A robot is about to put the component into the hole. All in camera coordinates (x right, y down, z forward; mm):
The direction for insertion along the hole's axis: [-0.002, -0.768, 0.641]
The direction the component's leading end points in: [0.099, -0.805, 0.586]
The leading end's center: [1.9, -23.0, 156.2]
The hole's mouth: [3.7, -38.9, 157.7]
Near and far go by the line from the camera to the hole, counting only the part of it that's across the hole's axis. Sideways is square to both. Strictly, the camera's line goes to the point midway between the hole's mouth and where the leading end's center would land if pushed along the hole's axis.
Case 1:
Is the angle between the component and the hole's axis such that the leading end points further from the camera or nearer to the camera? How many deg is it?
nearer, 4°
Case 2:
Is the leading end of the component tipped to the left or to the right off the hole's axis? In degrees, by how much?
right, 6°
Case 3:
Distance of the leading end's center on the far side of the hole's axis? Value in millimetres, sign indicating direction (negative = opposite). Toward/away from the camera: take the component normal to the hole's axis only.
9.0
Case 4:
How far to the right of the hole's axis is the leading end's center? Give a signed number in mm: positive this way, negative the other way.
-2.1
